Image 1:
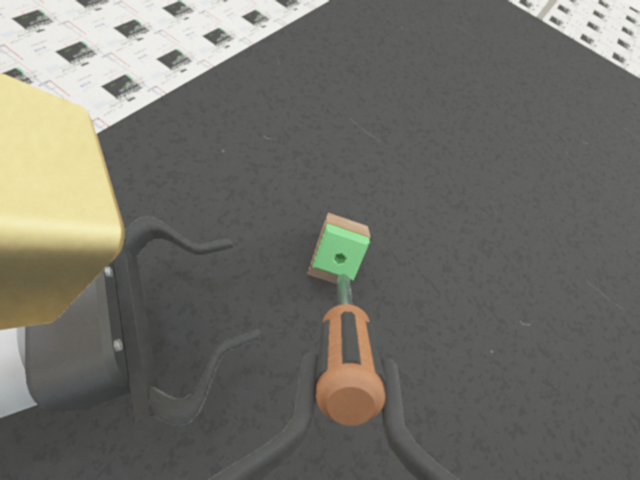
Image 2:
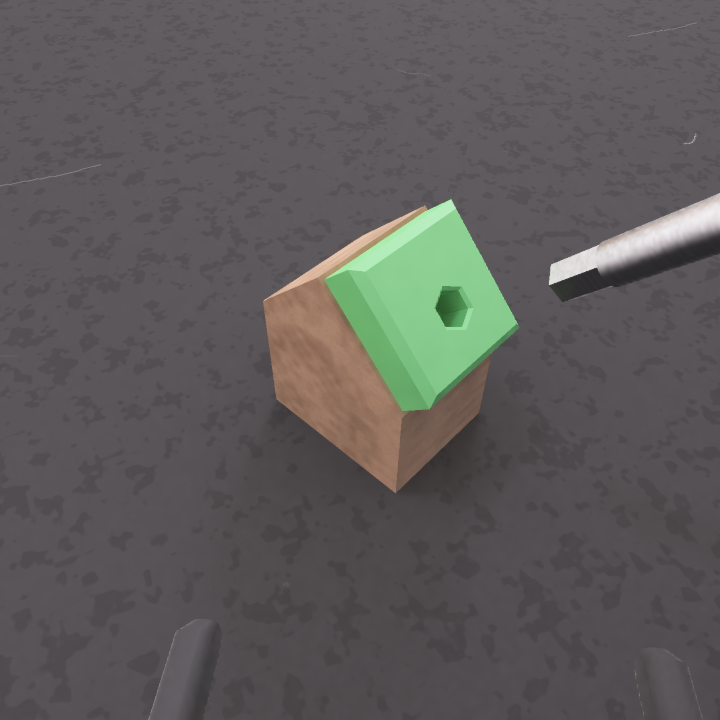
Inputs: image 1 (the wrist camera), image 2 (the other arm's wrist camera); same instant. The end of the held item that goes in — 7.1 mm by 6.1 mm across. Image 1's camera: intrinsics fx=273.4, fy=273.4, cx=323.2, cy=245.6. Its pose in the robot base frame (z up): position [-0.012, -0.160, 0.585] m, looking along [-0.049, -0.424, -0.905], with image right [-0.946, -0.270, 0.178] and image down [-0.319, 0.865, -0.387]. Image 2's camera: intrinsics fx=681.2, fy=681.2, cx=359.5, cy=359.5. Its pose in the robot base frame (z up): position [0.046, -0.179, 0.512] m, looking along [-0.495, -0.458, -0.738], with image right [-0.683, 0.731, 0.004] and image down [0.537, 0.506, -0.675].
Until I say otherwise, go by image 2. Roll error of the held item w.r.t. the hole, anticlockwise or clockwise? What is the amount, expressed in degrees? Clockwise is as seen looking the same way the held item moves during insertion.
anticlockwise, 10°
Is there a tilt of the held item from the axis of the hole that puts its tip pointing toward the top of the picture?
no
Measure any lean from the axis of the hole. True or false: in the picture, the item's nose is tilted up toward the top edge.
False
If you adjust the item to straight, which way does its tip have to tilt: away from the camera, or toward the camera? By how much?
Toward the camera, 2 degrees
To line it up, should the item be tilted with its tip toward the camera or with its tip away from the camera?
Tilt it 2° with its tip toward the camera.
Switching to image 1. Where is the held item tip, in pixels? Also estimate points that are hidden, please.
[343, 279]
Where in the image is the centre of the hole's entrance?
[339, 259]
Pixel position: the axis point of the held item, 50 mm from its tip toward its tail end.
[346, 329]
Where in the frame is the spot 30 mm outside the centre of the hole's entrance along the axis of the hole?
[339, 281]
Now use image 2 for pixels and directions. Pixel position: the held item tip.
[562, 282]
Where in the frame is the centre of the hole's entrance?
[454, 308]
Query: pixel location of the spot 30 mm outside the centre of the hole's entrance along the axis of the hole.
[586, 273]
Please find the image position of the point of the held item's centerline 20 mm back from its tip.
[673, 241]
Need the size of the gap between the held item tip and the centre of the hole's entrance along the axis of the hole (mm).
22.7 mm
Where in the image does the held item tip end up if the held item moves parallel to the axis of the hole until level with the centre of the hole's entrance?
[467, 306]
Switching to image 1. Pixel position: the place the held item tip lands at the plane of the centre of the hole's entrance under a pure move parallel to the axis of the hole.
[343, 262]
